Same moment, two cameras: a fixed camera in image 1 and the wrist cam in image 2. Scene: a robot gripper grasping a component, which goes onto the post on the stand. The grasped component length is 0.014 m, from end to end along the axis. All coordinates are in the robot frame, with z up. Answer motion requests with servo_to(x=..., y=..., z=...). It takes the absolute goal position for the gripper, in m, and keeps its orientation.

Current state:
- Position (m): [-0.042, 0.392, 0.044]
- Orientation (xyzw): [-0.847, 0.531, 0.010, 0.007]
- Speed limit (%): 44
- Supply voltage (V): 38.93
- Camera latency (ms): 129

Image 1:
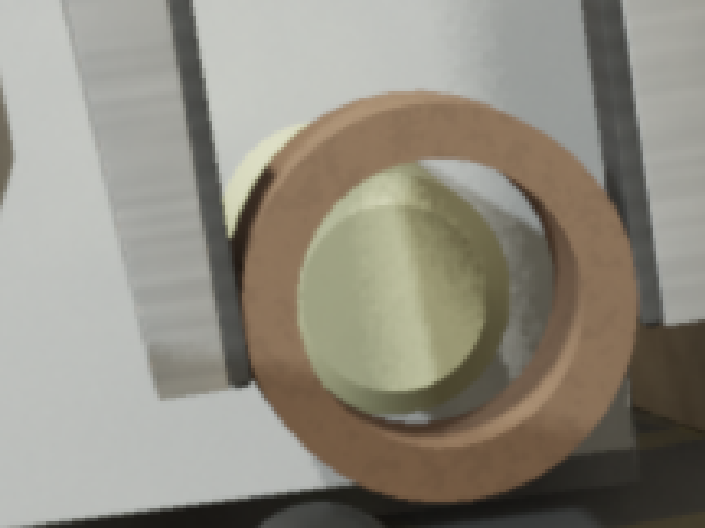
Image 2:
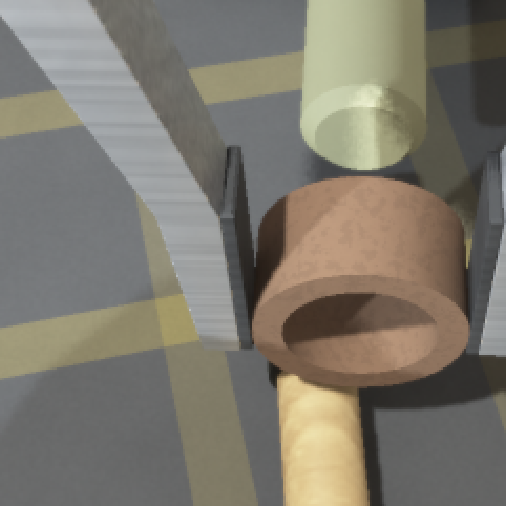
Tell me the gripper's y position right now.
0.392 m
